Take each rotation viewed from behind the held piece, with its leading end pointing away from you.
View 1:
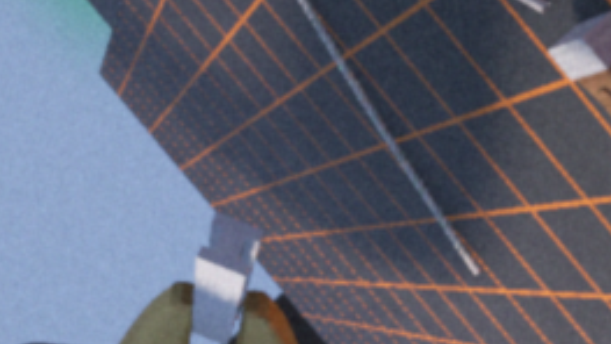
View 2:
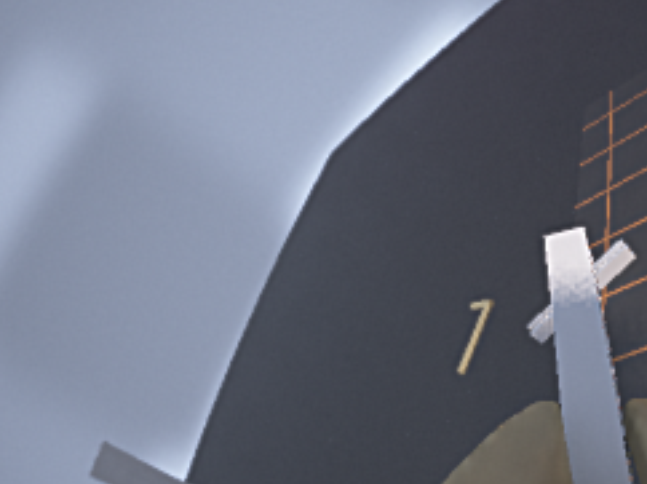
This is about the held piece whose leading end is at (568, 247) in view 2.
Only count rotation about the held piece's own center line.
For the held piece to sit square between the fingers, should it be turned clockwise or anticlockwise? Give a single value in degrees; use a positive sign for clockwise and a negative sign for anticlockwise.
15.8
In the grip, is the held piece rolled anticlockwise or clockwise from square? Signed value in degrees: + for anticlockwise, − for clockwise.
15.8
